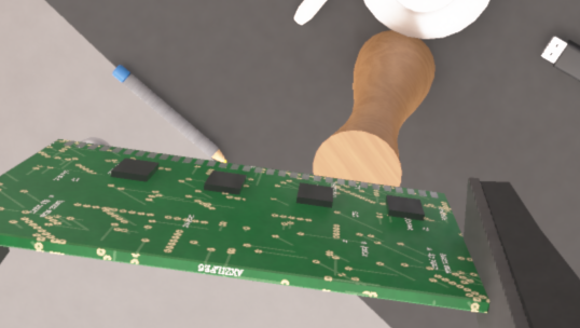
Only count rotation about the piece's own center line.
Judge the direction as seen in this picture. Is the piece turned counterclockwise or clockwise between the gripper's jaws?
Clockwise

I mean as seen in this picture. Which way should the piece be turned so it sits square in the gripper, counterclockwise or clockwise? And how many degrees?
7° counterclockwise
